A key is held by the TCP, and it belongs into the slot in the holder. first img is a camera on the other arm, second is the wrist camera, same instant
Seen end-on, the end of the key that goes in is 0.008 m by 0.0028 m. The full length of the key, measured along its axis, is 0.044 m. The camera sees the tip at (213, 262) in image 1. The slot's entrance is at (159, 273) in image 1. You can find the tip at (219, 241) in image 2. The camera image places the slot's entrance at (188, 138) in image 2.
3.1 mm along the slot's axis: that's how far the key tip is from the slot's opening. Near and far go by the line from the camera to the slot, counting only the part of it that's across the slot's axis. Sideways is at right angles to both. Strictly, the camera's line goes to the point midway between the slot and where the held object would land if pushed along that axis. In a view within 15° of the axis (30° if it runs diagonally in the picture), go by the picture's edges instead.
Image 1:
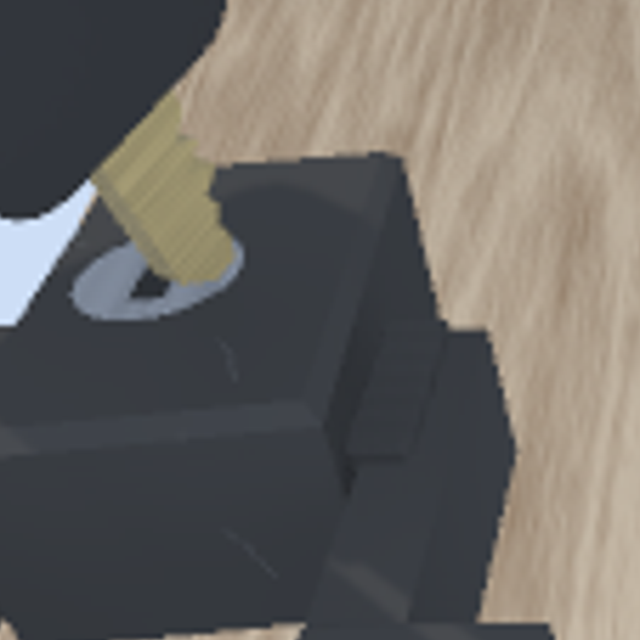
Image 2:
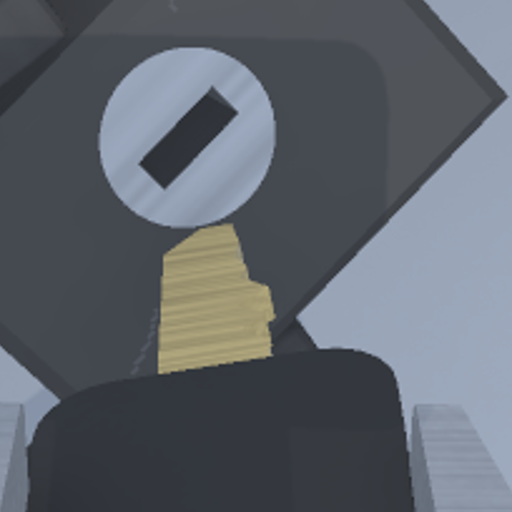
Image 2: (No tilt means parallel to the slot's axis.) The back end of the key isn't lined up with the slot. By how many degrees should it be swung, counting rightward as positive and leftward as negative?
+16°

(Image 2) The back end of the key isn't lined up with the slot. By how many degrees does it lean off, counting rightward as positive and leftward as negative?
-16°

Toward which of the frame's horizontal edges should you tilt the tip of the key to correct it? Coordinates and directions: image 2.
Toward the bottom edge

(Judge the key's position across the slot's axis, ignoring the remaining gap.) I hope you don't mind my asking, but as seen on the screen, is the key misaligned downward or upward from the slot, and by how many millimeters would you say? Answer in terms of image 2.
Downward, 7.5 mm

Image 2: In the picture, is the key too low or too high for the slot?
It's too low in the picture.

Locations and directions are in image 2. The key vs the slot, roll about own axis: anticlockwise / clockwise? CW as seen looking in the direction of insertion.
Clockwise

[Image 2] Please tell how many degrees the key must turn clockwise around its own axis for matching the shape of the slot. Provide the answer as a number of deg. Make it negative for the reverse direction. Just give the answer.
-30

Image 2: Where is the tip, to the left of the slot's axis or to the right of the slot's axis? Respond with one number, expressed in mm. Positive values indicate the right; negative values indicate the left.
+1.5

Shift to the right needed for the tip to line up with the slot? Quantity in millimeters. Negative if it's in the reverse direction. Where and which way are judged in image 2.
-1.5

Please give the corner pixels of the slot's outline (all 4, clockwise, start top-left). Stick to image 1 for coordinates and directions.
(154, 249), (189, 246), (163, 298), (126, 302)

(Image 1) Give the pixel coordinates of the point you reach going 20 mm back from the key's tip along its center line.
(116, 110)

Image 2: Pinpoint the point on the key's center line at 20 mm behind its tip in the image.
(218, 391)

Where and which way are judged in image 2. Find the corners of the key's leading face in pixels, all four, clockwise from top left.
(200, 228), (231, 223), (238, 254), (207, 259)

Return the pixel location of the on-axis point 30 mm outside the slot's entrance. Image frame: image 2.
(320, 226)

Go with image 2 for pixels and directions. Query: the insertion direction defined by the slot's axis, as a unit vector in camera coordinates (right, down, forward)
[-0.29, -0.27, 0.92]

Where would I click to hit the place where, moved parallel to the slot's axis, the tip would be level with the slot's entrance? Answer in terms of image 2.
(207, 232)

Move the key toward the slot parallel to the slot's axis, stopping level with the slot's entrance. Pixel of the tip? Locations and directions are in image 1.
(223, 292)

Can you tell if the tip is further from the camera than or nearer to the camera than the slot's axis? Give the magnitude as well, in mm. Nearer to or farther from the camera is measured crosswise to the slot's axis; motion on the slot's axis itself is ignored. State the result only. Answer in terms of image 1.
6.4 mm nearer

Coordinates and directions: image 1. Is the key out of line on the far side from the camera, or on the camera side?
On the camera side, 6.4 mm.
